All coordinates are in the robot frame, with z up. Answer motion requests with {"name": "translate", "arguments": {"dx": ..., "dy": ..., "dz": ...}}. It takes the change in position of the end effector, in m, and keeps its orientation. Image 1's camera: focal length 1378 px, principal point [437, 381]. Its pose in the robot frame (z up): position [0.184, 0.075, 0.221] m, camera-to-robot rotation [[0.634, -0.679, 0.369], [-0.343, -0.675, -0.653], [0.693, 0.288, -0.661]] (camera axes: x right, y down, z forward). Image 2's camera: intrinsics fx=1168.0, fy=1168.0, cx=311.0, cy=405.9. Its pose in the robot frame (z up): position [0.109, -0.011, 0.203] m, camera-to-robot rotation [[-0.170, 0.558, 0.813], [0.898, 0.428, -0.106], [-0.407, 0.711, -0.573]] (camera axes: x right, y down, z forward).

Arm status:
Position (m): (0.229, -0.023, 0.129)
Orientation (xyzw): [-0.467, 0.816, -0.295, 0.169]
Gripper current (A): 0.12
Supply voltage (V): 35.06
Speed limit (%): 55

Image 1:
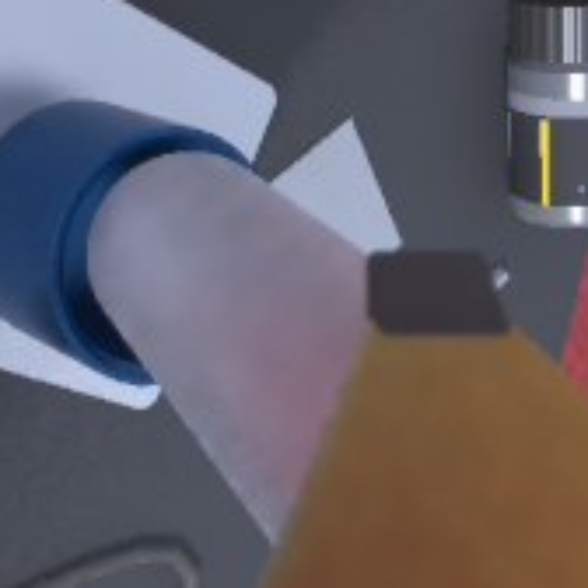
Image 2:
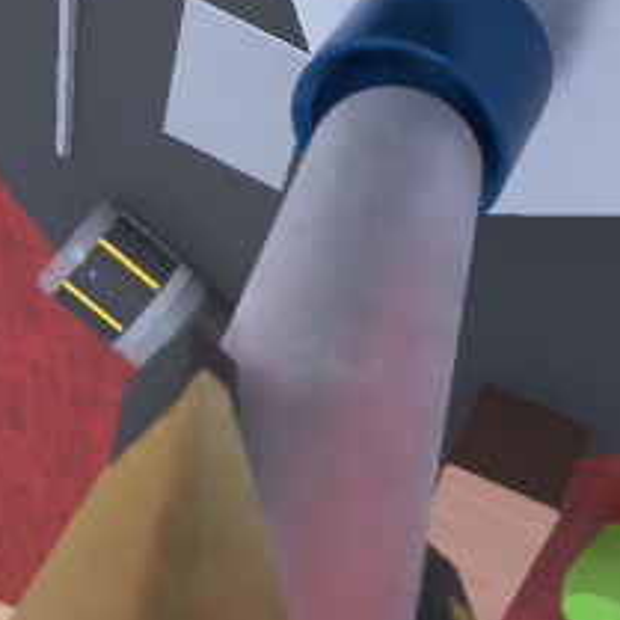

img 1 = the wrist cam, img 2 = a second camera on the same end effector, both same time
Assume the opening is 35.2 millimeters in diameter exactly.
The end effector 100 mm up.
{"name": "translate", "arguments": {"dx": 0.000, "dy": 0.000, "dz": 0.100}}
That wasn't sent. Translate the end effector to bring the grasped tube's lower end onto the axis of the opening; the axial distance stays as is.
{"name": "translate", "arguments": {"dx": -0.001, "dy": -0.002, "dz": 0.000}}
